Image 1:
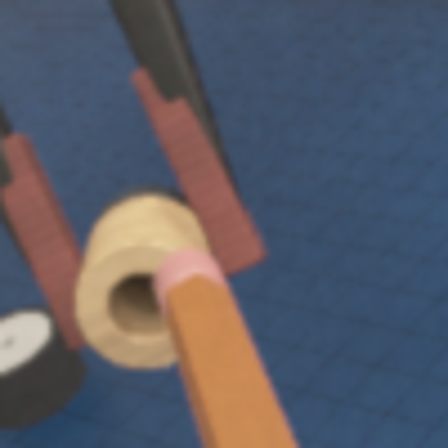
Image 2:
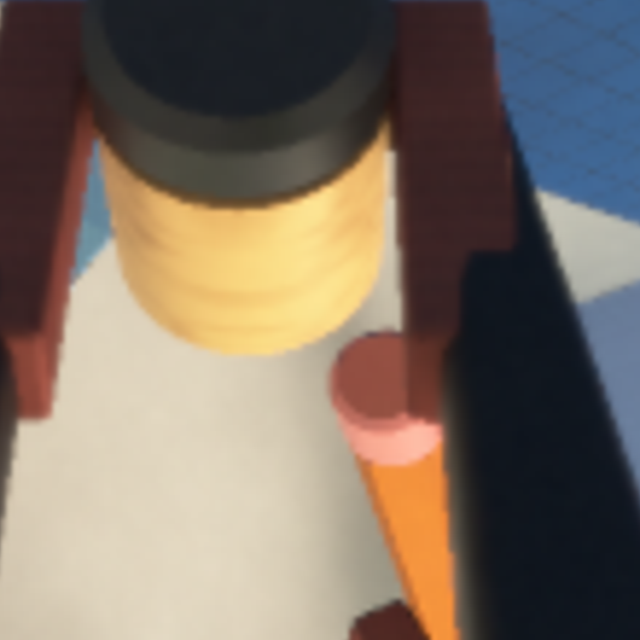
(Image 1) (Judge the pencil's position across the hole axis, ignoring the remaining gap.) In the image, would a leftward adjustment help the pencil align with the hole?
Yes
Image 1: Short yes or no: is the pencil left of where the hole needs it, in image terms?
No
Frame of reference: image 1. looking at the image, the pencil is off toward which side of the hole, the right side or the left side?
the right side
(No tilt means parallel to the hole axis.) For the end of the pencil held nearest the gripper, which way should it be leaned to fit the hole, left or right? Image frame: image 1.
left
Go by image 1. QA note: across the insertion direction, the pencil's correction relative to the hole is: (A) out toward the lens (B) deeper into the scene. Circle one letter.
B
